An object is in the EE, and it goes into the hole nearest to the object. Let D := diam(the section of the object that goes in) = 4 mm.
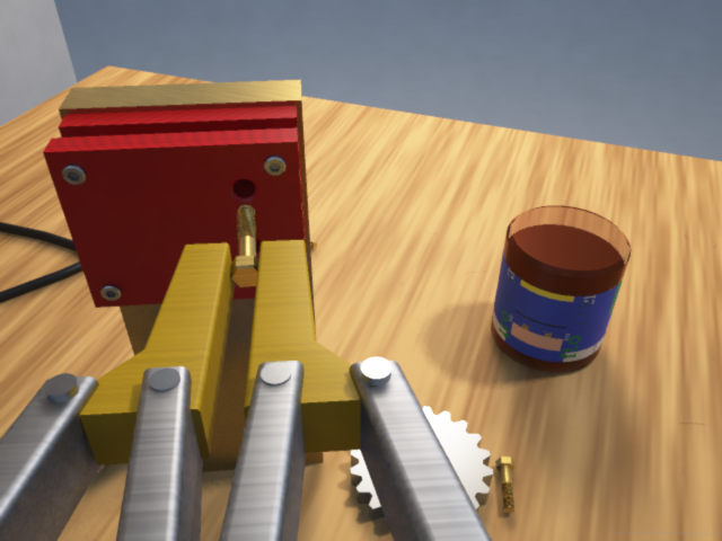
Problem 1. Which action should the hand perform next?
Tilt the object's rear end 4° left and 6° toward the camera, pivoting on its tip. Shift the object 0.9 mm left. Then guide it straight in.
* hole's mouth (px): (243, 190)
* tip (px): (246, 211)
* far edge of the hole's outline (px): (243, 199)
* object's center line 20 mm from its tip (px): (246, 273)
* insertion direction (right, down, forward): [-0.09, -0.62, 0.78]
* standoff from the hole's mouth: 8.6 mm
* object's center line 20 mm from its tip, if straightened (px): (241, 265)
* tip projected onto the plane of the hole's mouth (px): (247, 191)
